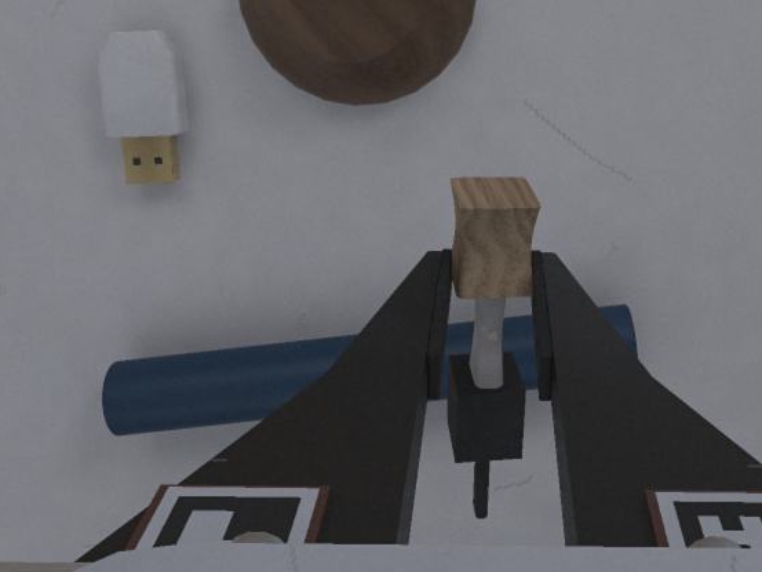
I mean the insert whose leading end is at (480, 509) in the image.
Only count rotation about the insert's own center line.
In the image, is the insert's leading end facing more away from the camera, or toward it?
Away

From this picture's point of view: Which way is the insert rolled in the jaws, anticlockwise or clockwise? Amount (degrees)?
Anticlockwise, 9 deg

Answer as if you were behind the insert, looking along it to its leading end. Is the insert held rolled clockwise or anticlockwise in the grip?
Anticlockwise

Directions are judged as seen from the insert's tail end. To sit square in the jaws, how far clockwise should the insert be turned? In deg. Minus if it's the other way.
9

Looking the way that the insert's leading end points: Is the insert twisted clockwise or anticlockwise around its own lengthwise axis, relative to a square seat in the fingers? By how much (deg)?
Anticlockwise, 9 deg
